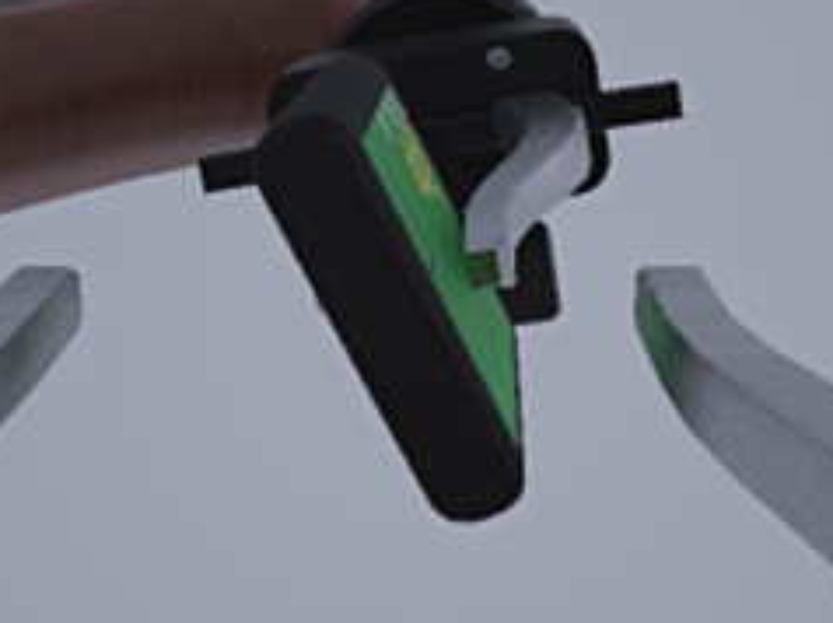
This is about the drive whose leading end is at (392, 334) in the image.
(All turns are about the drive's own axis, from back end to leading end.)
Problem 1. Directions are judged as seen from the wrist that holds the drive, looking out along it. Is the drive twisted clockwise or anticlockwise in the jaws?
clockwise
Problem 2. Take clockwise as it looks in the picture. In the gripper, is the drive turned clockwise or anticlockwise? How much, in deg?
anticlockwise, 16.3°
